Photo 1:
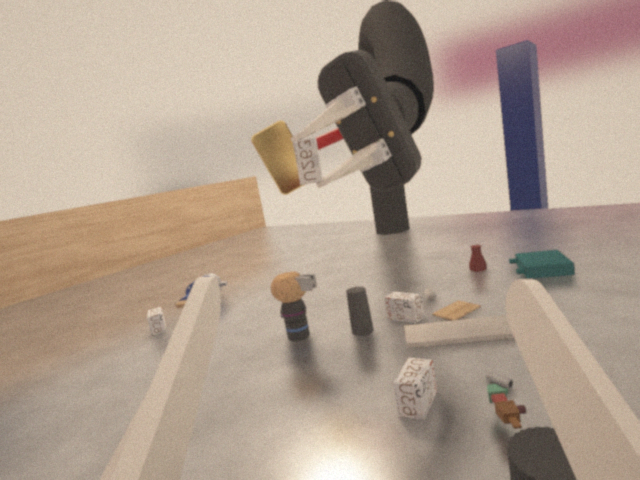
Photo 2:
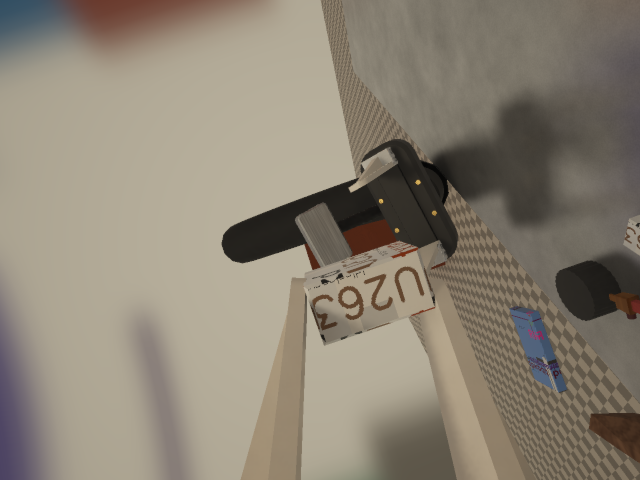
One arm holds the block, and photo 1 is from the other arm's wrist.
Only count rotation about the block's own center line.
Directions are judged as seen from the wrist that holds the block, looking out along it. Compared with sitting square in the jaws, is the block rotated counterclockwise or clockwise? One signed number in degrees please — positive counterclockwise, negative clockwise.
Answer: 19.2
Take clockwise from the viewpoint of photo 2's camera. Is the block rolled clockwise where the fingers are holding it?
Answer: No
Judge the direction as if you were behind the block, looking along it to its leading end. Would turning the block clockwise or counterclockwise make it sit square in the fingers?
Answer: Clockwise
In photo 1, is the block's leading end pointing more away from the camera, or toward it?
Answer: Toward
